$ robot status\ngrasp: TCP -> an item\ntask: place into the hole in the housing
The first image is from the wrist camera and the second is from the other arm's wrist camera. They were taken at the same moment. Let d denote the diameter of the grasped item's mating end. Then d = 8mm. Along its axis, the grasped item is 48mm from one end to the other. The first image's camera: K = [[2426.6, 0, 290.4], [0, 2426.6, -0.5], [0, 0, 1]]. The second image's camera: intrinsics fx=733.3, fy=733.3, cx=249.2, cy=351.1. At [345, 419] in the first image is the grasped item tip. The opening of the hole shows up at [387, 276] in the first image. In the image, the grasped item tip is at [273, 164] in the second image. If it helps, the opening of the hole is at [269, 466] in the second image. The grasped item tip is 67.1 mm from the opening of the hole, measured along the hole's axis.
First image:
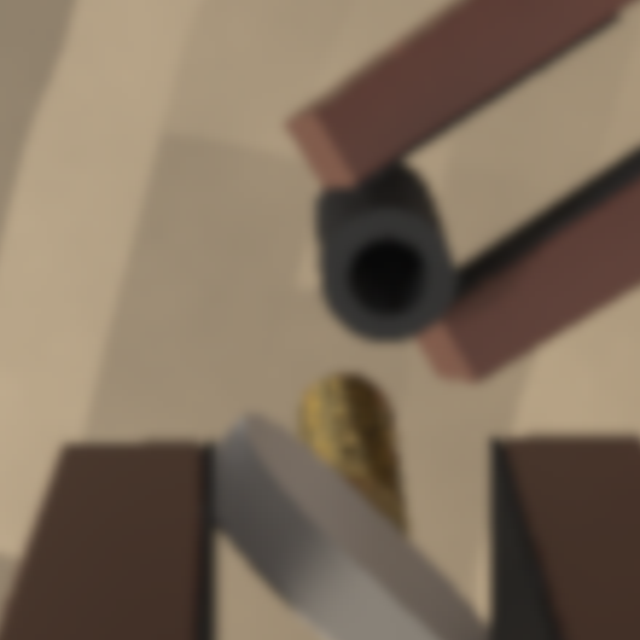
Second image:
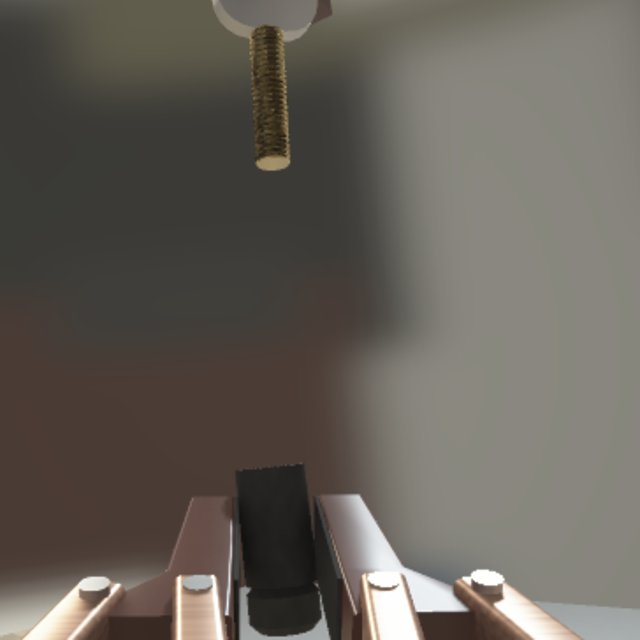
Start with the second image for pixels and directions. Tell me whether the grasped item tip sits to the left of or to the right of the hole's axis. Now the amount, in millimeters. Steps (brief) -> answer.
Leading end at [273, 164], hole at [269, 466]
Gap along the axis ≈ 67.1 mm
Pushed straight in, it lands at [306, 463]
Its miss has a component of 37.0 px right
Scale that way ≈ 4.76 px/mm
Offset = 37.0 / 4.76 = 7.8 mm
Answer: 7.8 mm right
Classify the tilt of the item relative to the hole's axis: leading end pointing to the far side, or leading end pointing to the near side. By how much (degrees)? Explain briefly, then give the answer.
If it were straight, the item would be seen about 113° from end-on
It's seen about 112° from end-on
Its tail end leans 113 - 112 = 1° to the near side, so its leading end points to the far side
Answer: 1° to the far side
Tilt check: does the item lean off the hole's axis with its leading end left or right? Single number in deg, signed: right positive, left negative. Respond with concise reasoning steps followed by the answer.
Leading end at [273, 164]
30 mm back along its center line: [267, 40]
If it were straight, that would be at [259, 42]
The difference has a component of 7.5 px right
At about 4.32 px/mm, that's 7.5 / 4.32 = 1.7 mm
Its tail end leans asin(1.7 / 30) = 3° that way, so its leading end points left
Answer: -3
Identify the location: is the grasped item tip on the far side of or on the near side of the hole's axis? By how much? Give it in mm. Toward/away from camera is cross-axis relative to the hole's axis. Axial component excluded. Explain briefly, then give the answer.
The second image: leading end at [273, 164], hole at [269, 466]
The first image: leading end at [345, 419], hole at [387, 276]
Let g be the gap along the axis, d the offset away from the second image's camera, and s the offset to the right in the second image
s ≈ 7.8 mm
In the second image it looks 67.1 mm out along the axis: 1.0 g + 0.01 d = 67.1
In the first image it looks -5.6 mm across the axis (right is positive): -0.96 d - 0.28 s = -5.6
Solving: g = 67.1 mm, d = 3.6 mm
Answer: 3.6 mm to the far side
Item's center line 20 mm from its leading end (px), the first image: [349, 488]
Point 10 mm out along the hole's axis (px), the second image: [264, 418]
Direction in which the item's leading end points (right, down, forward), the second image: [0.04, 0.99, -0.13]
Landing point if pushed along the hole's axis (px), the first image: [325, 229]
